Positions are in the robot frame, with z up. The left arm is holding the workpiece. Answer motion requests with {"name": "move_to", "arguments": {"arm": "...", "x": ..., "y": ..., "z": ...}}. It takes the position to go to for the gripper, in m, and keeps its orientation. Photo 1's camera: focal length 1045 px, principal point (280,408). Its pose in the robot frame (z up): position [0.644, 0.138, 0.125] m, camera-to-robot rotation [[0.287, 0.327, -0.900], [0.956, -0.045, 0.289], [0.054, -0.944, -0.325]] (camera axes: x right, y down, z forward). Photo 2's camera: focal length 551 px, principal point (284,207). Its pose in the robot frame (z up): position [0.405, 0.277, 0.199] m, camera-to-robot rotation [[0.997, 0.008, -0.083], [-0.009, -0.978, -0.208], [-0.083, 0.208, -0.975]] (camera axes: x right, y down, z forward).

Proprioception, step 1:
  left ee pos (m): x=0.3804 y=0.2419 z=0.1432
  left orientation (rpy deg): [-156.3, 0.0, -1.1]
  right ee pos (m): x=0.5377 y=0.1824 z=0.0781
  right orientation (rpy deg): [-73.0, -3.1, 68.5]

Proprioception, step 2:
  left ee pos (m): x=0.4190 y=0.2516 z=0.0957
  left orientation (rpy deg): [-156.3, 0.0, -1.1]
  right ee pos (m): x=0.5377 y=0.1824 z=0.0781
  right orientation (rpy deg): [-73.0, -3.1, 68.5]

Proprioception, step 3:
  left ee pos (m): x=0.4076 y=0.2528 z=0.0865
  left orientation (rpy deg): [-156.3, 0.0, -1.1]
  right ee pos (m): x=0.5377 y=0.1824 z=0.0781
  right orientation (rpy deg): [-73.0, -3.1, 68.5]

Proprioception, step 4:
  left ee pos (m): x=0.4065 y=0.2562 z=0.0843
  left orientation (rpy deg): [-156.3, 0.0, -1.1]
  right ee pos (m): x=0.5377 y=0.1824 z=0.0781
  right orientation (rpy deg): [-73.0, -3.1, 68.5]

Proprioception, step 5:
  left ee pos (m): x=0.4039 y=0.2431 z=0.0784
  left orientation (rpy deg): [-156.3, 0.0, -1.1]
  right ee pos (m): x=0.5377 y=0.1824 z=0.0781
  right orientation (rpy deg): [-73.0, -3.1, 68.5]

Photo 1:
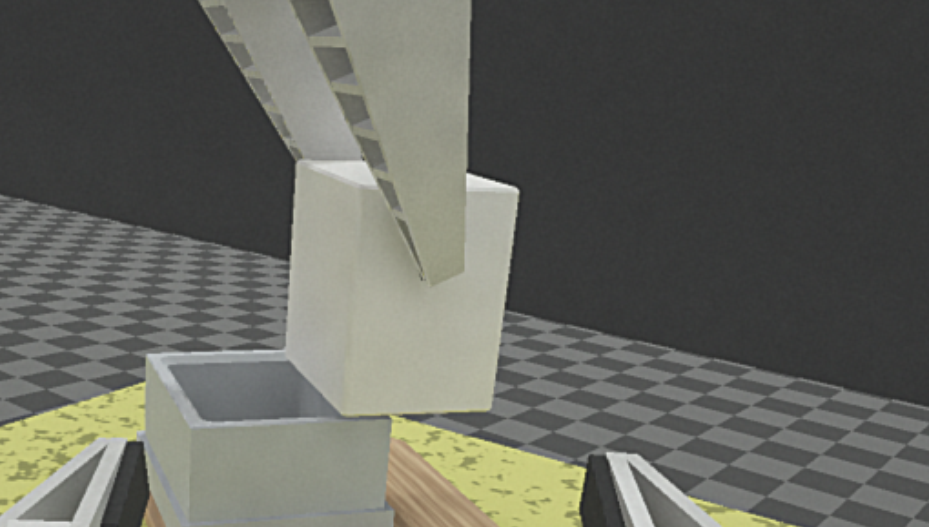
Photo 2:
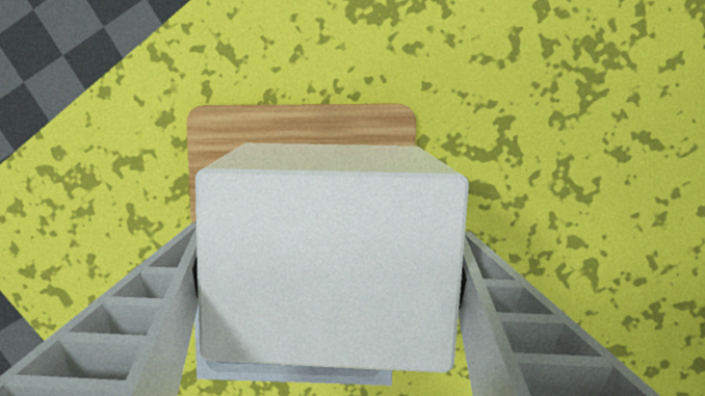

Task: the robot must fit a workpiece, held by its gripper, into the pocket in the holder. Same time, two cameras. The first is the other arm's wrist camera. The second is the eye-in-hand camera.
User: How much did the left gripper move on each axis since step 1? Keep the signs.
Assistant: x=0.0235 y=0.0012 z=-0.0648

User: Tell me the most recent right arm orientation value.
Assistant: [-73.0, -3.1, 68.5]

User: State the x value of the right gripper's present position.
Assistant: 0.5377
